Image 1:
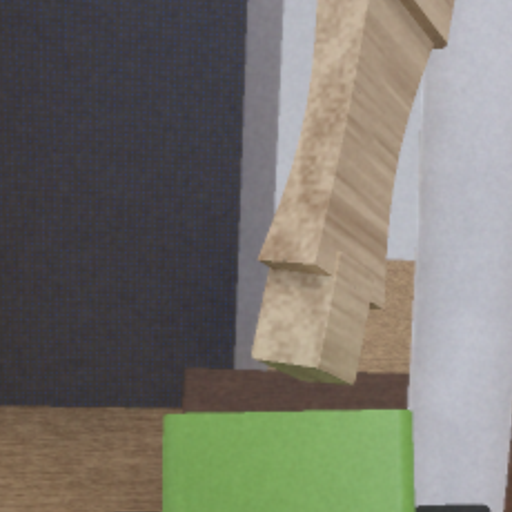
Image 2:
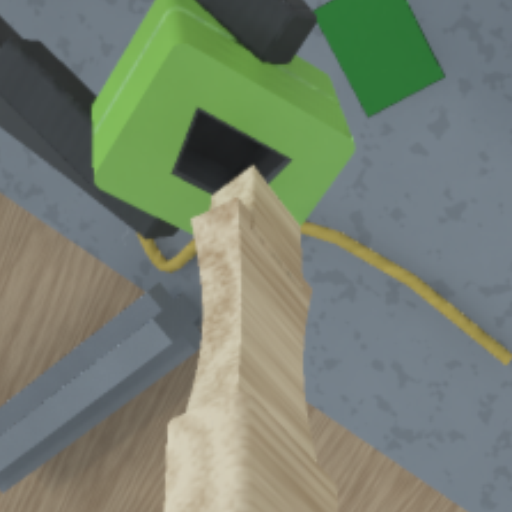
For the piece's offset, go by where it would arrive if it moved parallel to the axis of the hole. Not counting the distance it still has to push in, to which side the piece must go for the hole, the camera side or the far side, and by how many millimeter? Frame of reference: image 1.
To the camera side, 4.3 mm.
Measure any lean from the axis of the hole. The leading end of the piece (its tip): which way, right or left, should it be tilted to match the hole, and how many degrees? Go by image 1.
Right, 11°
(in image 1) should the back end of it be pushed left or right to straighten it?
left
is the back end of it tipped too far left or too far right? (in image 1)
right
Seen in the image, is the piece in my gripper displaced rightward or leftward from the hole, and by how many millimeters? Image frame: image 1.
Rightward, 1.3 mm
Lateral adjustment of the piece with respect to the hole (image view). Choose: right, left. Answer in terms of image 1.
Left
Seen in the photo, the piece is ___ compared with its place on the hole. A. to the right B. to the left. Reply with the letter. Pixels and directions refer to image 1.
A
